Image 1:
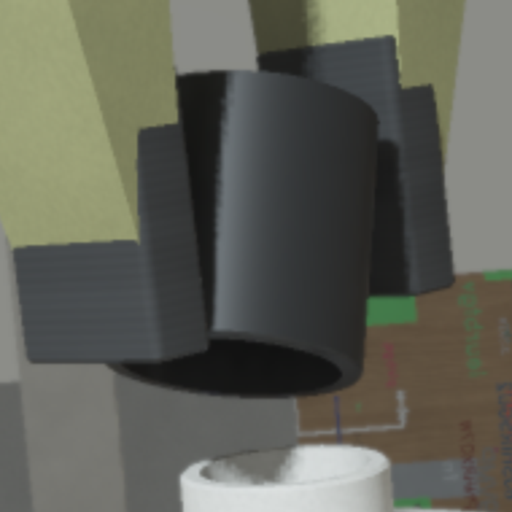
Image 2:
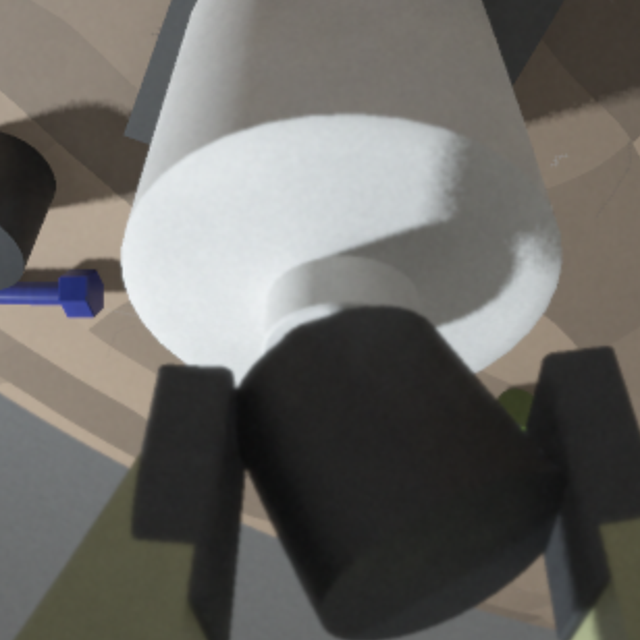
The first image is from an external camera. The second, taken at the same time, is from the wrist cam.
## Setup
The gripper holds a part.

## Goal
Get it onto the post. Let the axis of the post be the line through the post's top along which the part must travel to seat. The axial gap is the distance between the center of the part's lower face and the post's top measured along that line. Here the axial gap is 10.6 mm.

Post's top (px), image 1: (284, 465)
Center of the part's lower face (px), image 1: (229, 367)
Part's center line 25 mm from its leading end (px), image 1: (246, 151)
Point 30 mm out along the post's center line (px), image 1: (260, 189)
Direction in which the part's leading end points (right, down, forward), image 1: [-0.10, 0.97, -0.23]
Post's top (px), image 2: (342, 355)
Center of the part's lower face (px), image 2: (339, 392)
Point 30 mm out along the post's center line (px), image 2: (343, 548)
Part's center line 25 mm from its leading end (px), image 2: (435, 539)
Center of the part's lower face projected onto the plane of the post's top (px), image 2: (339, 328)
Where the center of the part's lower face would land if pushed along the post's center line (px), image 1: (238, 462)
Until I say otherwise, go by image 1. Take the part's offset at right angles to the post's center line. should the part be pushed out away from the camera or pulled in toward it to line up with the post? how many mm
pulled in toward the camera, 3.8 mm
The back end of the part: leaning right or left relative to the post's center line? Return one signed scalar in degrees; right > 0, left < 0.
9
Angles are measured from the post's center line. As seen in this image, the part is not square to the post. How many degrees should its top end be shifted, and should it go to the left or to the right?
9 degrees, to the left
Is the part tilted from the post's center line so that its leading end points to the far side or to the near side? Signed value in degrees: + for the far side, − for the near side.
-23
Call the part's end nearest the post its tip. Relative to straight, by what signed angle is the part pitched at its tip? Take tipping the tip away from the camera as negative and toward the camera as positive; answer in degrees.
+23°
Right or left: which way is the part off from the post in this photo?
It's off to the left.
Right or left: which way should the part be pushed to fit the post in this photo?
It should be pushed to the right.
